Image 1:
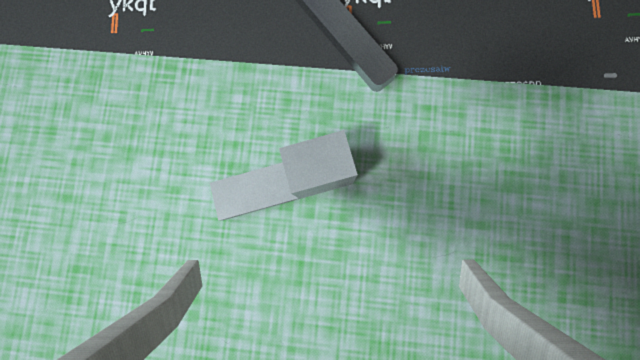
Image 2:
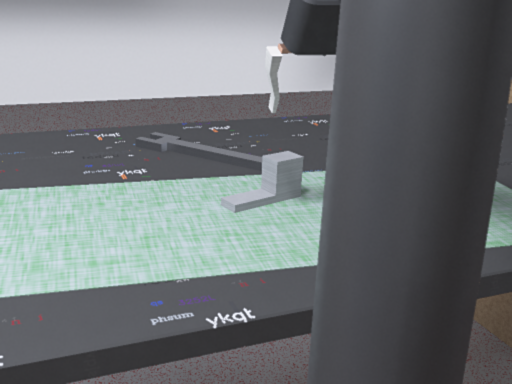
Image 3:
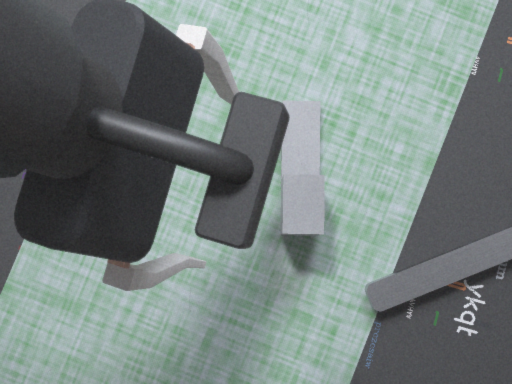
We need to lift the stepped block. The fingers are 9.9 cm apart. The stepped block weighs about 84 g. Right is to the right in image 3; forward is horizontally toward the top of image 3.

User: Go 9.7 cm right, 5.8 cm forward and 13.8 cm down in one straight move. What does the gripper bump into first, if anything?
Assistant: The stepped block
